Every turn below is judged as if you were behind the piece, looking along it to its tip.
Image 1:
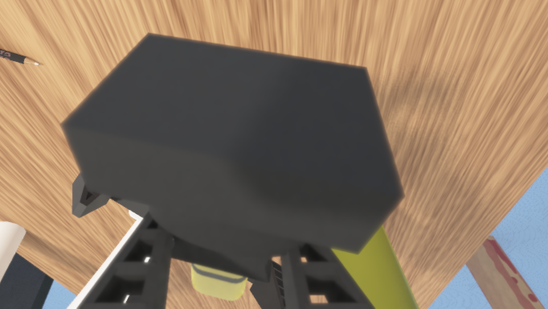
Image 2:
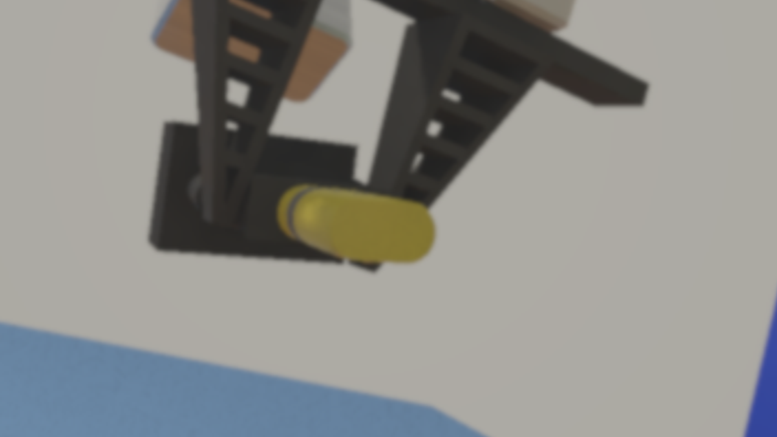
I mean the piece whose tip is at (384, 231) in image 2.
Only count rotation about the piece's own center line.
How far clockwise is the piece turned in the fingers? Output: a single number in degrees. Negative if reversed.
+12

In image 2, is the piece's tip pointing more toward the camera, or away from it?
toward
